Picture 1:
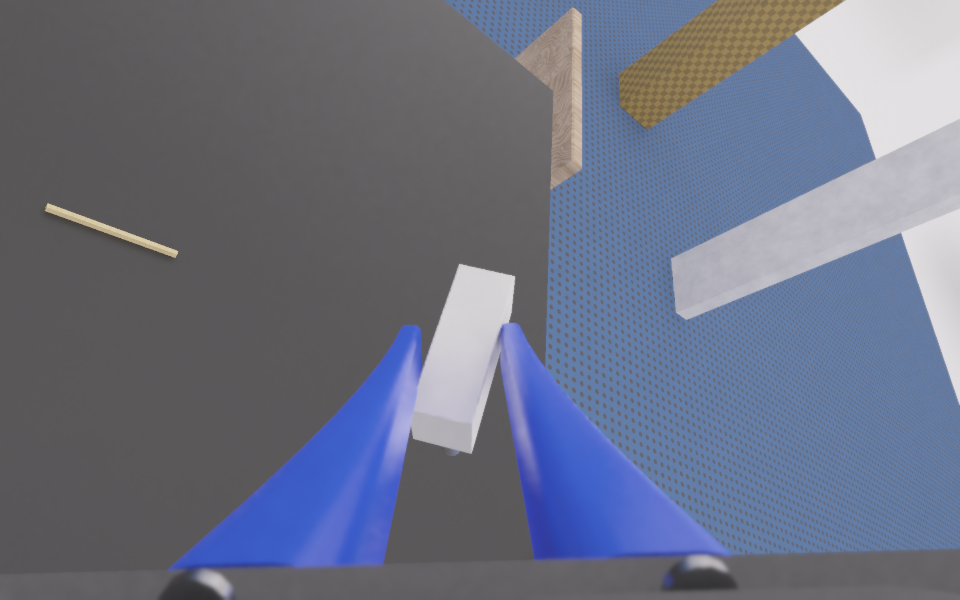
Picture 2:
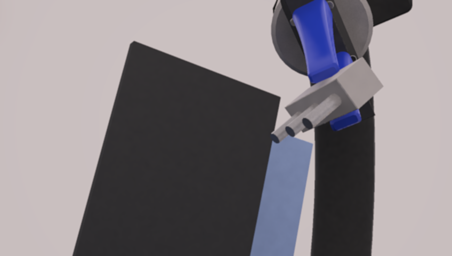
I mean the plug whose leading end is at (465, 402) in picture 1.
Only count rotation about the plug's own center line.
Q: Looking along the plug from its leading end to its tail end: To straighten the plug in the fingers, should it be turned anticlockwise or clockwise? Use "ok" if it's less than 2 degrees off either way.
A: Clockwise

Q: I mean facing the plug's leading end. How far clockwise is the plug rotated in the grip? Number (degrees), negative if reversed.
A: -16

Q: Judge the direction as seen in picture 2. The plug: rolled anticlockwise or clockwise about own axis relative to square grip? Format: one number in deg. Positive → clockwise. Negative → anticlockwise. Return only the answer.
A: -16

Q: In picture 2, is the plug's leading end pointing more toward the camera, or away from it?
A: Toward

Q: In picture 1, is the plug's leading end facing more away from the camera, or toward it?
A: Away

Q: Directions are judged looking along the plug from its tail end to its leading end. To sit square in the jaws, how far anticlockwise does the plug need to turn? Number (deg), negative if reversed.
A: 16
